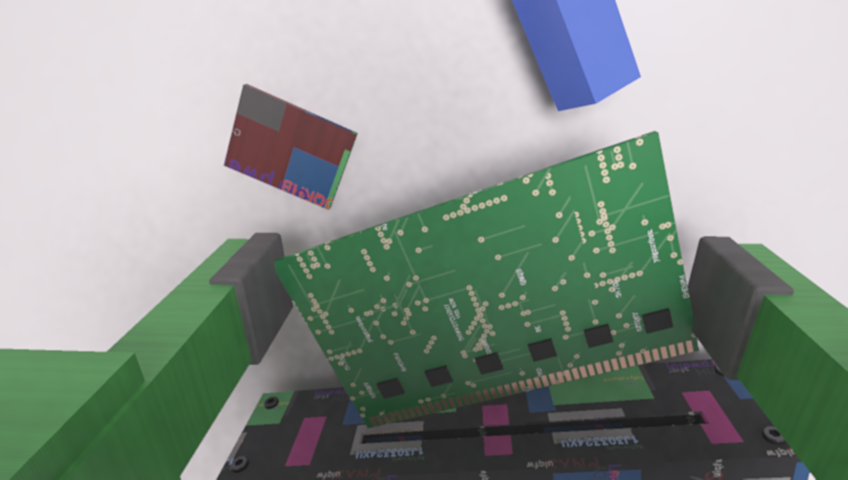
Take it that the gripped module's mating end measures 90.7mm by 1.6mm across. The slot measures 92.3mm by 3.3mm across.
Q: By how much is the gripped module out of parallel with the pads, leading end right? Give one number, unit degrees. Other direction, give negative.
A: 20
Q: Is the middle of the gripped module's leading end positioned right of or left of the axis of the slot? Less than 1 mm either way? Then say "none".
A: none
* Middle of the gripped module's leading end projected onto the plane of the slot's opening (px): (523, 421)
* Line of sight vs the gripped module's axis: 47°
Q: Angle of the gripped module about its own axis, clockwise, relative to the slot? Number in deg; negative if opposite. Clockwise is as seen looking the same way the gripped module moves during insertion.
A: 0
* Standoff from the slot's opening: 11 mm
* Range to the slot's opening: 14.0 cm
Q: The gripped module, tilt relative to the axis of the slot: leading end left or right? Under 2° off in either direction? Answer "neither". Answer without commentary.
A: Right
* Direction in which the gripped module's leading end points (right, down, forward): [0.37, 0.85, 0.37]
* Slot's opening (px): (524, 428)
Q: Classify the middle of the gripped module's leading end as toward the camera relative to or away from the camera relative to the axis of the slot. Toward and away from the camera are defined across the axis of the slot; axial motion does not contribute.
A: Away
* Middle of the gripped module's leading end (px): (520, 391)
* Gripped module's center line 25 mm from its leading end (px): (491, 318)
